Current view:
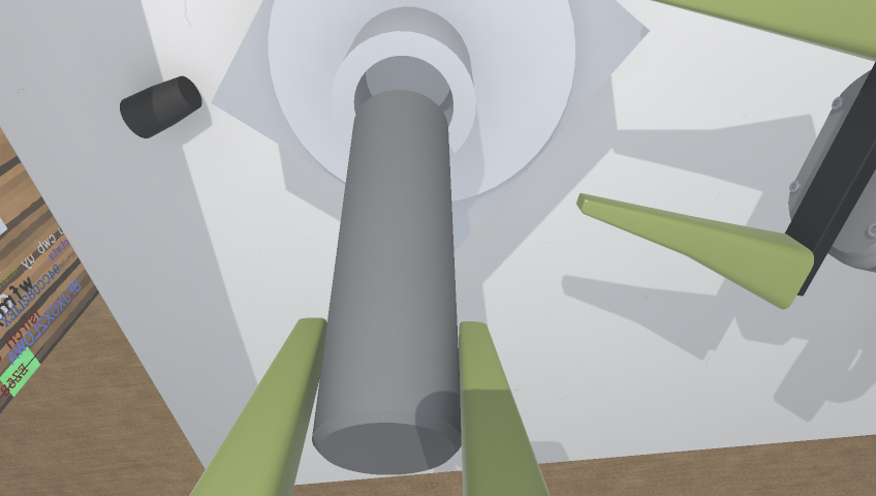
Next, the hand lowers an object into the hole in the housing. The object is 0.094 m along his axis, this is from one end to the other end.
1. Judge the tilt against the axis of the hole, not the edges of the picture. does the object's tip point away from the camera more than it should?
no
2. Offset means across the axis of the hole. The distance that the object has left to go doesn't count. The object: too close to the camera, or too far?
Too far
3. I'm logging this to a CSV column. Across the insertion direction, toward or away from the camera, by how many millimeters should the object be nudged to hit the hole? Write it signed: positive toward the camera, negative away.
2
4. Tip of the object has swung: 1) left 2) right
1
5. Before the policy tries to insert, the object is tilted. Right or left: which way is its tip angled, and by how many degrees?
Left, 4 degrees
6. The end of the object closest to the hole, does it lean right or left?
It leans left.
